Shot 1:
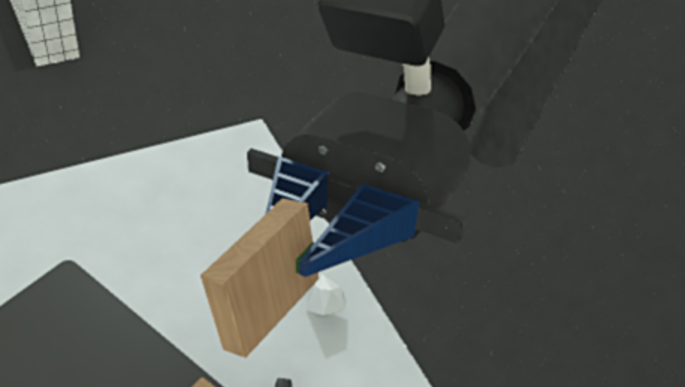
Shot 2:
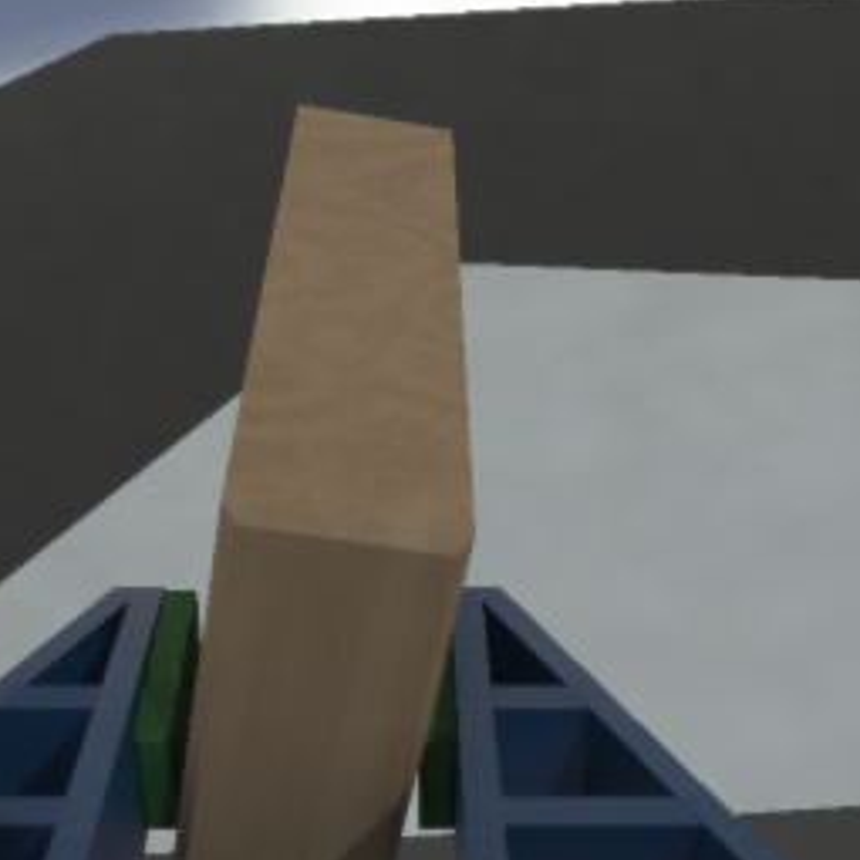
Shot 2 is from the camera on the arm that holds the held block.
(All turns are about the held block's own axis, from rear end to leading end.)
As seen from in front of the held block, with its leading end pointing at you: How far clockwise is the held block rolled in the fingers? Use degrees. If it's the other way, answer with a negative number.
-10
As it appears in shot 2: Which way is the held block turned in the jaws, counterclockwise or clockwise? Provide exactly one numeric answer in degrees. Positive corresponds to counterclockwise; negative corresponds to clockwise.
-10
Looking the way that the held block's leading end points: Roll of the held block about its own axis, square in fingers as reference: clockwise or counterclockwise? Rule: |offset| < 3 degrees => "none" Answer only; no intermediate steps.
Clockwise
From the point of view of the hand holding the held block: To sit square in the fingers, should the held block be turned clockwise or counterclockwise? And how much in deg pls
10 degrees counterclockwise
